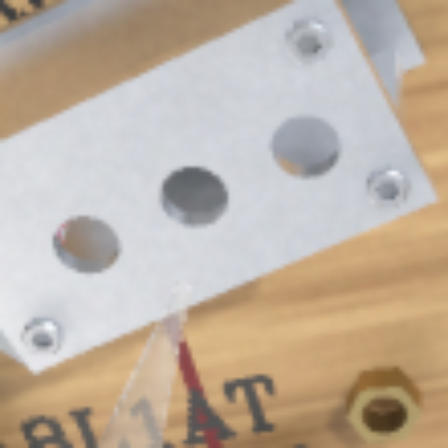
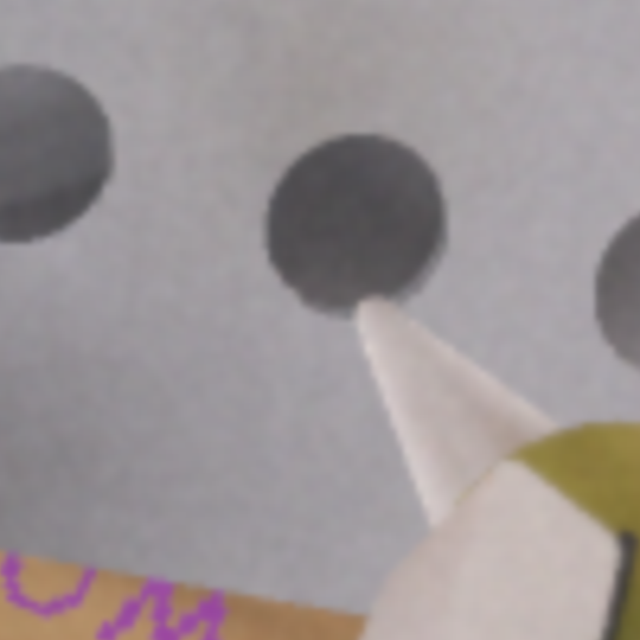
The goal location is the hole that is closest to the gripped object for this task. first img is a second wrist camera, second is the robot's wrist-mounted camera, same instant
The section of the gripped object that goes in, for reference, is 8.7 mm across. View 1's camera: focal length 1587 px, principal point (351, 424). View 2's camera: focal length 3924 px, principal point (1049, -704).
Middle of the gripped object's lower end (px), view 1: (184, 286)
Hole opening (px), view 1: (194, 197)
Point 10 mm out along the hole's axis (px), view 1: (188, 232)
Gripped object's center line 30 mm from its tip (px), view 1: (136, 426)
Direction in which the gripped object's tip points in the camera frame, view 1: [0.10, -0.60, 0.79]
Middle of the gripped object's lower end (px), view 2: (373, 315)
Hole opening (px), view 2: (357, 226)
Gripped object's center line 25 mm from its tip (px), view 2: (475, 450)
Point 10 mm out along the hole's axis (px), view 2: (374, 254)
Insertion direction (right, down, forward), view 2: [-0.25, 0.09, 0.96]
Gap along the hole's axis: 26.0 mm
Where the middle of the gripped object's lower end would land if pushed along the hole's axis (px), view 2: (330, 235)
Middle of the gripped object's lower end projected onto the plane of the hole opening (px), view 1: (199, 189)
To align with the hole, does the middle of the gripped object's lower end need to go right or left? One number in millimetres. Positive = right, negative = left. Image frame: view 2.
+1.4
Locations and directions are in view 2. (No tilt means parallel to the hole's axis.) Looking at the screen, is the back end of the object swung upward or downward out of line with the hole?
downward
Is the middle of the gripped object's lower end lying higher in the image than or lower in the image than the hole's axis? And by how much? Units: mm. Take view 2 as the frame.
Lower, 0.4 mm
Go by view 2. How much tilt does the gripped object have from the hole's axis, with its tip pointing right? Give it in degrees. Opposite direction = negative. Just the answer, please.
-4.5
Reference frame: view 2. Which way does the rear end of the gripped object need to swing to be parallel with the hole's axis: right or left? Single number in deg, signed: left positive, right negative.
+4.5
